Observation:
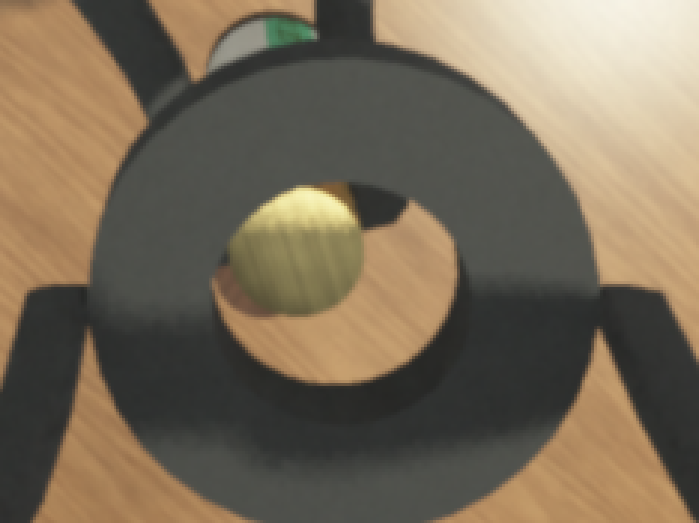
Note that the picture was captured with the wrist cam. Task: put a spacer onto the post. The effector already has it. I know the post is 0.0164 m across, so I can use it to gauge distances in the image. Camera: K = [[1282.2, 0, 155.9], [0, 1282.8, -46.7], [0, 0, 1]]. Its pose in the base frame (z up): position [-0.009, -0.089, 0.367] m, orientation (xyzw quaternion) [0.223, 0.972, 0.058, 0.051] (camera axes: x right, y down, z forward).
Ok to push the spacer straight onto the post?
Yes. It's lined up and straight, so push it straight on.
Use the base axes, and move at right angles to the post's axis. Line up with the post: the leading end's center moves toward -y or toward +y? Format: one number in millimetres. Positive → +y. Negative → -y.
-2
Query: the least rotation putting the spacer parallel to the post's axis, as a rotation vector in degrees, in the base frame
[0, 0, 0]
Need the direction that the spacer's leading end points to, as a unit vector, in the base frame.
[0.00, -0.04, -1.00]
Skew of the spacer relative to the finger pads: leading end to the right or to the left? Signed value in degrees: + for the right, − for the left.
-1
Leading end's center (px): (333, 270)
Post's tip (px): (296, 253)
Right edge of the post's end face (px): (364, 243)
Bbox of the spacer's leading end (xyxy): [96, 38, 574, 487]
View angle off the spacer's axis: 24 deg
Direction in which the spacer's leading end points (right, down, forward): [0.05, -0.17, 0.98]
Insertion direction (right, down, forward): [0.05, -0.17, 0.98]
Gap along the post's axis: 5 mm
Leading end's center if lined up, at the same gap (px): (299, 271)
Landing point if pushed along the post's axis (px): (330, 252)
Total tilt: 0 deg
